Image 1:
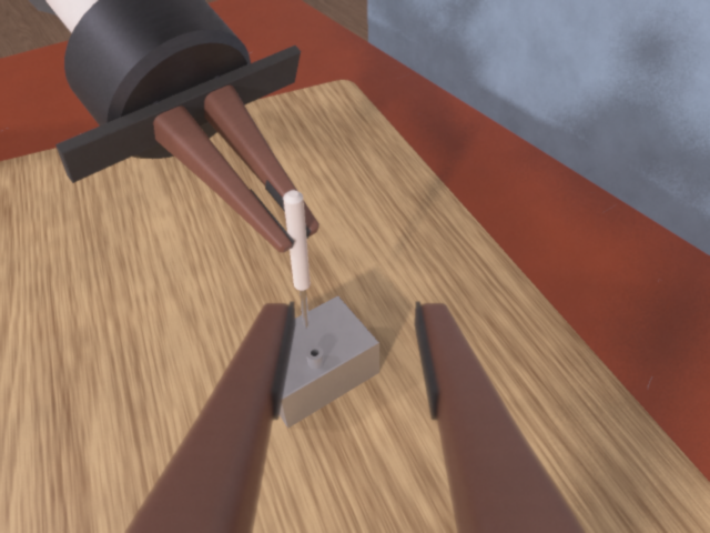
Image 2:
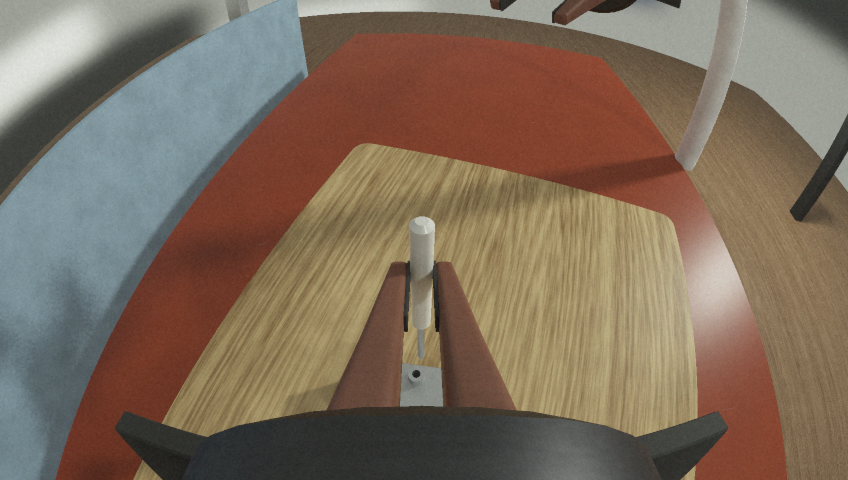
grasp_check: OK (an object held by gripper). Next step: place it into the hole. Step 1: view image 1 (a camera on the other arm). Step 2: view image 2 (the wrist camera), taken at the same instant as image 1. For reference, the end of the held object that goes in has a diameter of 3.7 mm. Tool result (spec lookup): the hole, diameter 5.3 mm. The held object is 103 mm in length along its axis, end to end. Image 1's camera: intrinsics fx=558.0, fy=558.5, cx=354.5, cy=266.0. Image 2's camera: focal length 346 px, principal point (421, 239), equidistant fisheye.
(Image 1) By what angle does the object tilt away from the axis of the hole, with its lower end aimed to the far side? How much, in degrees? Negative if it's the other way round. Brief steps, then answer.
If it were straight, the object would be seen about 38° from end-on
It's seen about 35° from end-on
Its top leans 38 - 35 = 3° to the near side, so its lower end points to the far side
Final answer: 3
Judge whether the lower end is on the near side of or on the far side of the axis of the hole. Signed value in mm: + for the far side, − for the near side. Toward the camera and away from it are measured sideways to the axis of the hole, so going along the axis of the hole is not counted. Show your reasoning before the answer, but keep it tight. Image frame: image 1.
Image 1: lower end at (306, 328), hole at (314, 352)
Image 2: lower end at (420, 359), hole at (416, 373)
Let g be the gap along the axis, d the offset away from image 1's camera, and s the offset to the right in image 1
s ≈ -2.7 mm
In image 1 it looks 14.2 mm out along the axis: 0.58 g + 0.82 d + 0.01 s = 14.2
In image 2 it looks 8.3 mm out along the axis: 0.33 g - 0.77 d + 0.55 s = 8.3
Solving: g = 26.5 mm, d = -1.4 mm
Final answer: -1.4
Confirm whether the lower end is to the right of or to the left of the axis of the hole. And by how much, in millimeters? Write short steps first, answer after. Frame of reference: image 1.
Lower end at (306, 328), hole at (314, 352)
Gap along the axis ≈ 26.5 mm
Pushed straight in, it lands at (310, 355)
Its miss has a component of 4.4 px left
Scale that way ≈ 1.64 px/mm
Offset = 4.4 / 1.64 = 2.7 mm
Final answer: 2.7 mm left
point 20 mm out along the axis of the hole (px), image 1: (311, 333)
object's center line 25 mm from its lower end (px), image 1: (304, 302)
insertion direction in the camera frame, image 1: [0.03, 0.69, 0.72]
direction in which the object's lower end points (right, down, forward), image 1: [-0.01, 0.65, 0.76]
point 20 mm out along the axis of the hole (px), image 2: (415, 362)
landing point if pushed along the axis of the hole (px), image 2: (421, 374)
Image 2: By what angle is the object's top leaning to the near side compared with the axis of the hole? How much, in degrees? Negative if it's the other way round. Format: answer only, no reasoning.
-3
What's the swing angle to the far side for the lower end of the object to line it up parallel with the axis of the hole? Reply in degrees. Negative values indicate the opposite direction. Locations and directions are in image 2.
3
